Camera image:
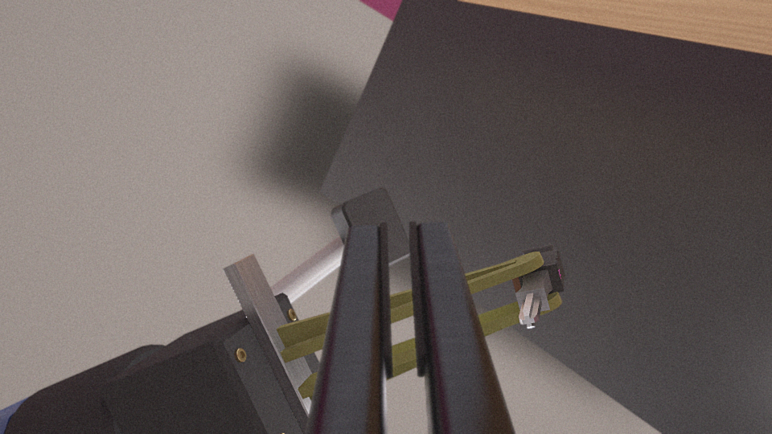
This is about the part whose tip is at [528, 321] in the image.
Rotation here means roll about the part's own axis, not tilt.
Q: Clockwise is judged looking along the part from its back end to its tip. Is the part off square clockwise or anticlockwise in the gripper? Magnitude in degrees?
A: anticlockwise, 9°
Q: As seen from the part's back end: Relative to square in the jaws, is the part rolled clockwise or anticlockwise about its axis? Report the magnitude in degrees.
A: anticlockwise, 9°
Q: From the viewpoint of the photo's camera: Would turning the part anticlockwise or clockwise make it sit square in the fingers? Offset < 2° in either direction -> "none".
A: anticlockwise
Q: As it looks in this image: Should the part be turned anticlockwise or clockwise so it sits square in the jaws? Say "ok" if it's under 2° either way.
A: anticlockwise
